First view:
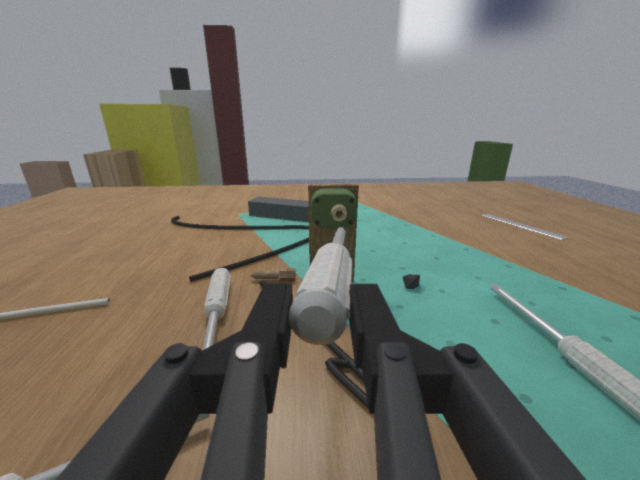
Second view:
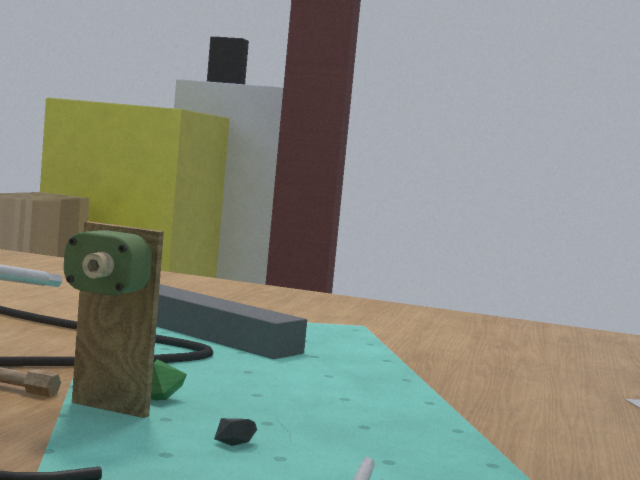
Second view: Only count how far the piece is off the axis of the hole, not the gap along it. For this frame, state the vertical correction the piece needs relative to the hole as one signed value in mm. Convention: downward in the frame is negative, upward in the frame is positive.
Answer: +4 mm
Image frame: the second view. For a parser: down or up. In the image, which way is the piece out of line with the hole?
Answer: down
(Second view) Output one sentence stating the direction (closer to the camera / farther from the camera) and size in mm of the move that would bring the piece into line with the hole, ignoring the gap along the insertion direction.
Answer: Move it 1 mm closer to the camera.
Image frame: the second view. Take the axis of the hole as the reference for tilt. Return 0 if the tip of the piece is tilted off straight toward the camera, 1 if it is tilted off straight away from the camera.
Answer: 0
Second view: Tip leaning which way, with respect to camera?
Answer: Toward the camera.
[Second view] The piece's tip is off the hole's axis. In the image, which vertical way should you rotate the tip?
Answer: Up
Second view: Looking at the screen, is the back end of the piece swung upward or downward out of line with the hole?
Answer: upward
